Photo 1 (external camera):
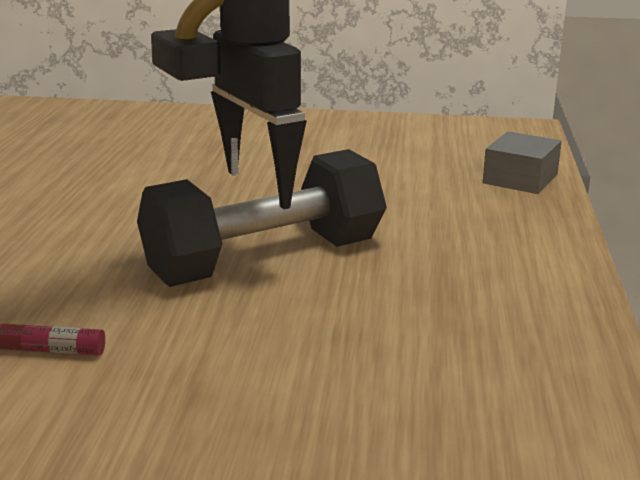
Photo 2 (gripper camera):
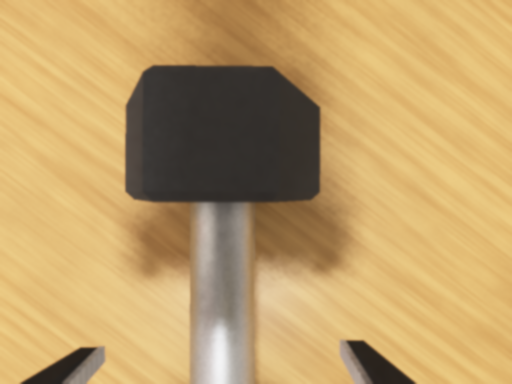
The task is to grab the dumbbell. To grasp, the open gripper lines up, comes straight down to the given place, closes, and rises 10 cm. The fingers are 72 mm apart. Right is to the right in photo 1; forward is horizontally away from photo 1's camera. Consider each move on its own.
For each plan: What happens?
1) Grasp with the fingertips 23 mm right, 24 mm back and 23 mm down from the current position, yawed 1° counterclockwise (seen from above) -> A finger hits the dumbbell on the way in.
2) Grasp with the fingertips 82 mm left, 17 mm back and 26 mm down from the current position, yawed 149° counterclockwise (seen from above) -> It slips out as the fingers close.
